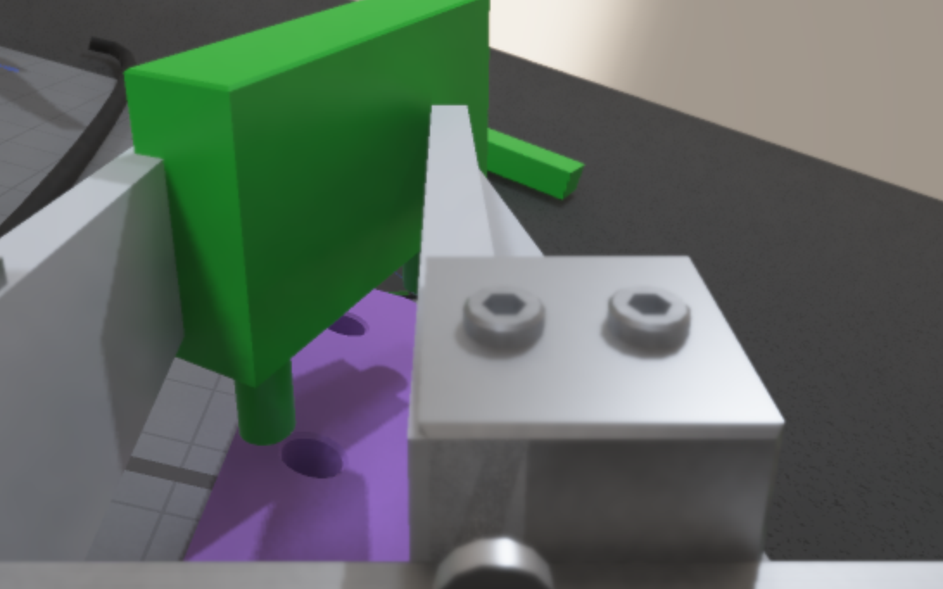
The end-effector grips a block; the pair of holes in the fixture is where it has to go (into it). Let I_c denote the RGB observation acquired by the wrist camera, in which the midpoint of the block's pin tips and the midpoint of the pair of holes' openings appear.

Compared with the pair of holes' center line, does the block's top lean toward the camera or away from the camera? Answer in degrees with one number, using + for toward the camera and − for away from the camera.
9
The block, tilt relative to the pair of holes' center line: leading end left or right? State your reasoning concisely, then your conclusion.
Leading end at (356, 348)
30 mm back along its center line: (348, 151)
If it were straight, that would be at (418, 151)
The difference has a component of 65.4 px left
At about 7.55 px/mm, that's 65.4 / 7.55 = 8.7 mm
Its top leans asin(8.7 / 30) = 17° that way, so its leading end points right
=> Right
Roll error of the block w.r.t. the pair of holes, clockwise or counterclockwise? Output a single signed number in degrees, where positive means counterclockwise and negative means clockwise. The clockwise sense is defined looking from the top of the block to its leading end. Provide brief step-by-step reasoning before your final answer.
Across its leading end, its midline runs from (337, 342) to (376, 354)
Matched to the pair of holes, that would run from (333, 348) to (379, 348)
So it's rolled about 28° clockwise
=> -28
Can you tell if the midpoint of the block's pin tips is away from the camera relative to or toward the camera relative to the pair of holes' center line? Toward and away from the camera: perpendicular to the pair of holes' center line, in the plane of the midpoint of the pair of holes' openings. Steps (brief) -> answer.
Leading end at (356, 348), pair of holes at (331, 378)
Gap along the axis ≈ 8.1 mm
Pushed straight in, it lands at (341, 398)
Its miss has a component of 16.7 px toward the camera
Scale that way ≈ 3.56 px/mm
Offset = 16.7 / 3.56 = 4.7 mm
=> Toward
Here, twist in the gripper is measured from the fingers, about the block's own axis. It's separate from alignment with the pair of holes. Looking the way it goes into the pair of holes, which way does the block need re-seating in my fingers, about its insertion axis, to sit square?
Counterclockwise
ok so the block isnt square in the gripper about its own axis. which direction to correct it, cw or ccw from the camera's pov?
ccw
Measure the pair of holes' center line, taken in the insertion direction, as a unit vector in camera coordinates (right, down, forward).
[-0.30, 0.94, 0.17]
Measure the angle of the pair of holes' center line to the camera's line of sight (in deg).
61
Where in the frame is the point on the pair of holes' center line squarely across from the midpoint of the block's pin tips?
(345, 329)
